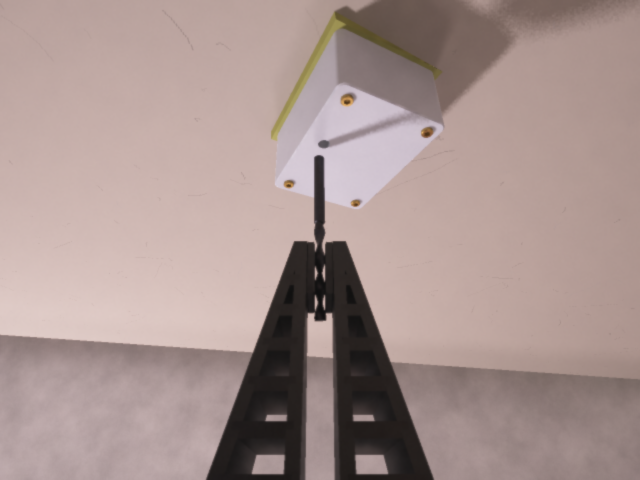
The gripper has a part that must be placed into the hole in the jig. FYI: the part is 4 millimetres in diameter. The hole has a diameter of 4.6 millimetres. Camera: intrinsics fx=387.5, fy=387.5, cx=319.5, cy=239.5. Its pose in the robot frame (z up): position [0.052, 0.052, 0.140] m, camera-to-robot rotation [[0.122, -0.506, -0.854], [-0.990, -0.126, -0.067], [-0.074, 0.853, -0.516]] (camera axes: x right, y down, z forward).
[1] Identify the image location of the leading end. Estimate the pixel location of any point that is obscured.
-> [319, 157]
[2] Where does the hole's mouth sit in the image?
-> [324, 144]
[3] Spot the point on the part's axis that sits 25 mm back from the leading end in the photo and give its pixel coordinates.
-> [319, 215]
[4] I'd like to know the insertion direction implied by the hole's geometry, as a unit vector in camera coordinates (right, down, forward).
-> [-0.01, -0.88, 0.48]
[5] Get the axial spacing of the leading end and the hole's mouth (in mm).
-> 4.7
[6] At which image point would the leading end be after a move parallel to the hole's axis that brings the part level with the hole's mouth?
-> [319, 148]
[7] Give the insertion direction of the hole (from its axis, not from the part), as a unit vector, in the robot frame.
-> [0.03, 0.09, -1.00]
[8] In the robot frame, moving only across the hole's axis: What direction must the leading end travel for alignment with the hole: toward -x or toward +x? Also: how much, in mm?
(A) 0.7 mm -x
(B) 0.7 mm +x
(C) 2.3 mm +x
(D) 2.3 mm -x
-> C
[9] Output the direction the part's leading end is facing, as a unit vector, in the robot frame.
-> [0.12, 0.10, -0.99]
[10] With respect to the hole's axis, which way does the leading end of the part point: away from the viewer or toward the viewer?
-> toward
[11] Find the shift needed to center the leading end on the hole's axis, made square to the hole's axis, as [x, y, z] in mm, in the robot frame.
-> [2.3, -1.7, -0.1]
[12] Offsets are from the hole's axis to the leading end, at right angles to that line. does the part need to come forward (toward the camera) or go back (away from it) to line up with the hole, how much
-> forward, 2.0 mm
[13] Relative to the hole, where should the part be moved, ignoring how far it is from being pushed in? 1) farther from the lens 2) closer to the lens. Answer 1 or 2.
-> 2
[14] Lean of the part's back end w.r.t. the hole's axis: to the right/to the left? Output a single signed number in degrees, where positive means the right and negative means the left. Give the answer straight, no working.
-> 0
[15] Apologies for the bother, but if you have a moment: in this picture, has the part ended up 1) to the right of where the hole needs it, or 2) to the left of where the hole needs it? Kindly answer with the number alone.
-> 2
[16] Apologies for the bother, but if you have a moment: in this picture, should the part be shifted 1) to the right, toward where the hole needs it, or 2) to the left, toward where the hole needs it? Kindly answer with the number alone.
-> 1
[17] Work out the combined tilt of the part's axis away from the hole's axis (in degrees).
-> 5
